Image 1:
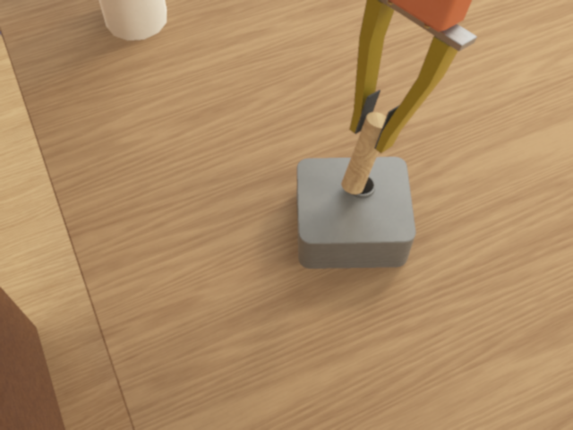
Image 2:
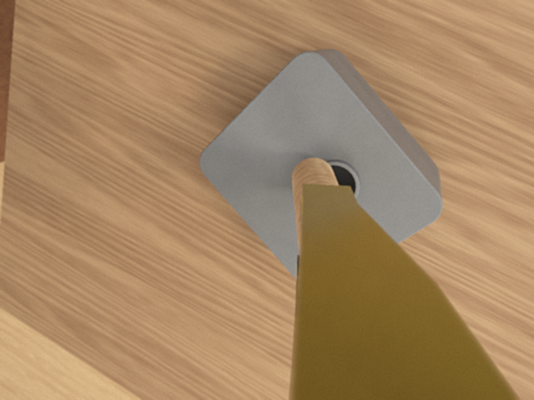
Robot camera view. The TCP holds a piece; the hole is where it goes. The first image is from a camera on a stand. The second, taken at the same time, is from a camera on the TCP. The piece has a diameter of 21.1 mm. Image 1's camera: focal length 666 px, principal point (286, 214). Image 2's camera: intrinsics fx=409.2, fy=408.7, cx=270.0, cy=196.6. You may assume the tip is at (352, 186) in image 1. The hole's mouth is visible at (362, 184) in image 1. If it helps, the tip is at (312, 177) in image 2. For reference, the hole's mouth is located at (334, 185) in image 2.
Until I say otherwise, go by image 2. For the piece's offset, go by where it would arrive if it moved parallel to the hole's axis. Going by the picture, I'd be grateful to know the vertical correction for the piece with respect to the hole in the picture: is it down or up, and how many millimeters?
Down, 4.4 mm
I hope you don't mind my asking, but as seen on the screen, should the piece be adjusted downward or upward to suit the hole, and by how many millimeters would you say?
Downward, 4.4 mm
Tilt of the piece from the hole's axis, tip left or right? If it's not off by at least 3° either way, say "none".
Left
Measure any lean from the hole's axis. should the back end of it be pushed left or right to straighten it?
left
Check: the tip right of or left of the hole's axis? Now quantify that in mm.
10.4 mm left
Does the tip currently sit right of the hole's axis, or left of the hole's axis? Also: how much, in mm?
10.4 mm left
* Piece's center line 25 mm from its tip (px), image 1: (360, 166)
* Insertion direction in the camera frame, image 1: [0.01, 0.52, 0.86]
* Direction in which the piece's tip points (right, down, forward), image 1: [-0.22, 0.68, 0.70]
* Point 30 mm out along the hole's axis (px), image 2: (321, 207)
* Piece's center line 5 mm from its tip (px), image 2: (313, 181)
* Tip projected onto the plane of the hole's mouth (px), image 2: (314, 175)
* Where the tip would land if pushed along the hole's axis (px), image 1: (351, 188)
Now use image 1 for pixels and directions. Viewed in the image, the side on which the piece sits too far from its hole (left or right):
Left
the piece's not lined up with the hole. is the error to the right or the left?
to the left
